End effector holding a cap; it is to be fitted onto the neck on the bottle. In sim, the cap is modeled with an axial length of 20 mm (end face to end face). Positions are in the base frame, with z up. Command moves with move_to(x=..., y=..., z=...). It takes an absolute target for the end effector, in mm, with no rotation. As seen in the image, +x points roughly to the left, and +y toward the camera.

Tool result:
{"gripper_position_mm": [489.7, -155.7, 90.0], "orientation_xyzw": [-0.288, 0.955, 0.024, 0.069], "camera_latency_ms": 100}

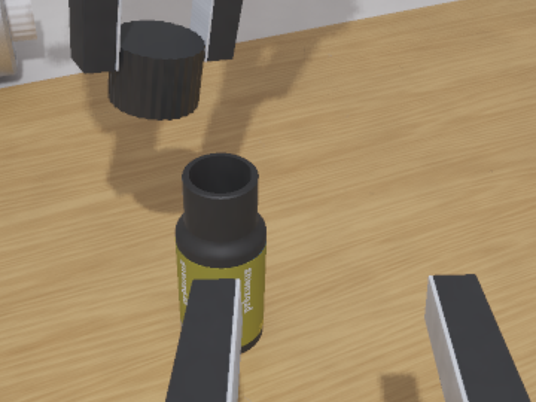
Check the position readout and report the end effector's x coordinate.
489.7 mm

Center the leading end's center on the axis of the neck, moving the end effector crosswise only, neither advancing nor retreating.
move_to(x=466.7, y=-132.1, z=90.0)

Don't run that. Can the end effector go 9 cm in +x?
move_to(x=579.7, y=-155.7, z=90.0)
